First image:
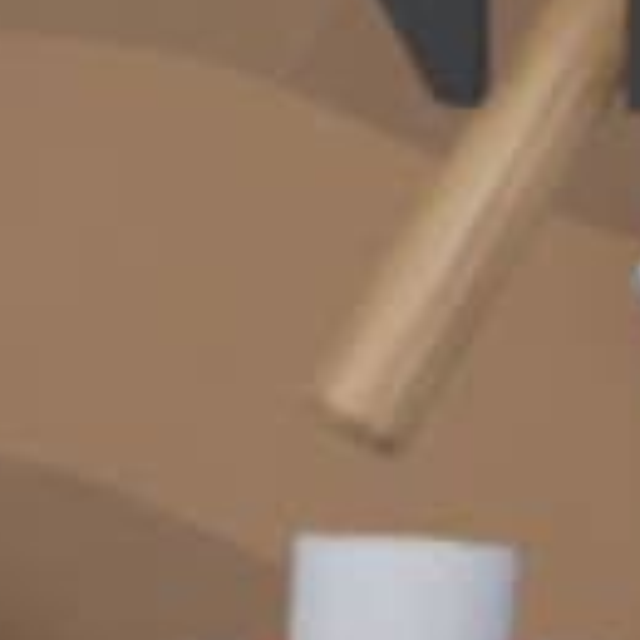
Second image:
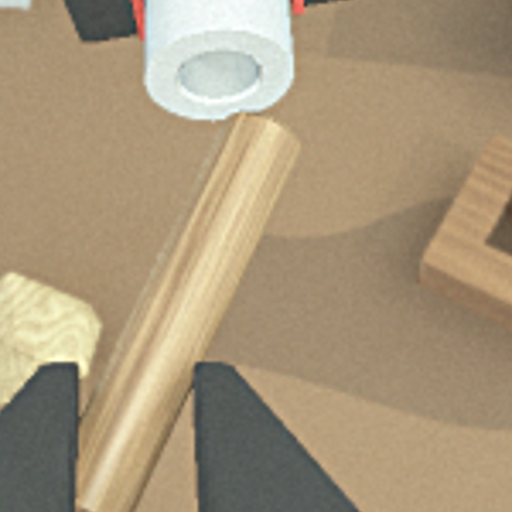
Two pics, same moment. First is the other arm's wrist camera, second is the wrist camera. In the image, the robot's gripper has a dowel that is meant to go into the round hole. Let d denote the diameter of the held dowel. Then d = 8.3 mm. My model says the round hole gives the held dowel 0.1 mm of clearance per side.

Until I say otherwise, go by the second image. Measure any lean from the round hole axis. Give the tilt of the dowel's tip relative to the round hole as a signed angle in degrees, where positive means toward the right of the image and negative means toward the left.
+26.8°
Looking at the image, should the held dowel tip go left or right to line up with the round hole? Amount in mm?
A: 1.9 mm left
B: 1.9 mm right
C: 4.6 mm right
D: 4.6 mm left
D
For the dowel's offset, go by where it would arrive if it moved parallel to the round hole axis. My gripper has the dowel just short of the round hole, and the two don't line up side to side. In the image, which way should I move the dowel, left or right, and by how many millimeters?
Left, 4.6 mm
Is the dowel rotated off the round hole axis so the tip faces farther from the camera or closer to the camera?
closer
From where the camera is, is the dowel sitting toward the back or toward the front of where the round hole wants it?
front
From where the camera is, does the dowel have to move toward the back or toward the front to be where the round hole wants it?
back
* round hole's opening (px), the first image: (405, 543)
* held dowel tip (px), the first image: (348, 434)
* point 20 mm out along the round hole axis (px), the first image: (422, 267)
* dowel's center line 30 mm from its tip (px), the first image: (555, 89)
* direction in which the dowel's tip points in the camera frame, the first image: [-0.51, 0.84, -0.17]
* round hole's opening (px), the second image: (219, 78)
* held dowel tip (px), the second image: (266, 128)
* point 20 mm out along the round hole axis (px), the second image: (226, 247)
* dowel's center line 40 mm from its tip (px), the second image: (92, 495)
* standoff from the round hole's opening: 7.5 mm
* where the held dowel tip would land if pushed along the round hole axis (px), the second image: (261, 67)
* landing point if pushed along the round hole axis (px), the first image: (341, 539)
